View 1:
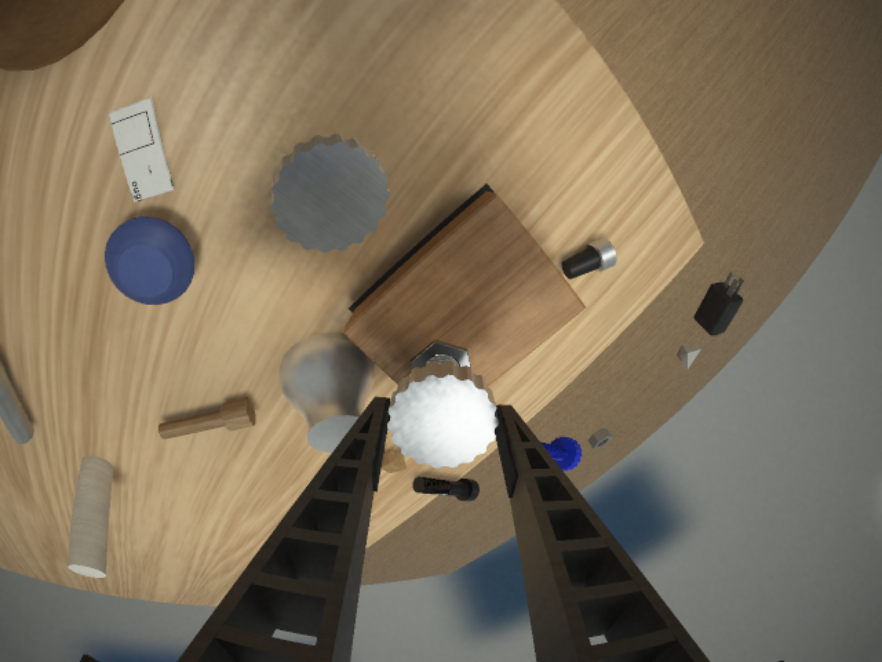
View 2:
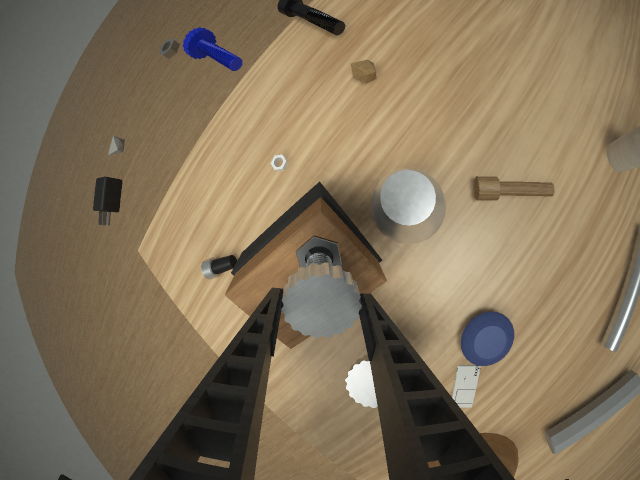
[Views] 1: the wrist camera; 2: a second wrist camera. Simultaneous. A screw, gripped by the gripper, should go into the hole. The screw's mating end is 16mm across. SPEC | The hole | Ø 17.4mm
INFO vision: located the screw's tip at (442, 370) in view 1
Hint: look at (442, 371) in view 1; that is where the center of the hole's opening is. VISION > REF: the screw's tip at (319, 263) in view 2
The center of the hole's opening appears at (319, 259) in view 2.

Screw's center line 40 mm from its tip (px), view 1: (442, 417)
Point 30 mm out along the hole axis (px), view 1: (443, 407)
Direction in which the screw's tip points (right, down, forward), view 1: [0.00, -0.33, 0.95]
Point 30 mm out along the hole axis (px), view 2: (319, 284)
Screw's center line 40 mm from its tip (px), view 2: (321, 303)
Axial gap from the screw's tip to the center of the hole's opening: 2.0 mm
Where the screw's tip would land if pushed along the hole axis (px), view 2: (319, 262)
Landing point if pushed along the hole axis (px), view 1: (442, 368)

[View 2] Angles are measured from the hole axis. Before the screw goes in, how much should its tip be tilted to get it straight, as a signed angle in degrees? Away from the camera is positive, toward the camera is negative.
+3°

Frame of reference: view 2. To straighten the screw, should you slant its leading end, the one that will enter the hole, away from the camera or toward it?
away

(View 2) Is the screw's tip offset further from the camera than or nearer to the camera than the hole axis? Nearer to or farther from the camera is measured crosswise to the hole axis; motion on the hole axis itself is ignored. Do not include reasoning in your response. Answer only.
Further

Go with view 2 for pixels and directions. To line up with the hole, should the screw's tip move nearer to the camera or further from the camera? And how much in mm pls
Nearer, 1.8 mm
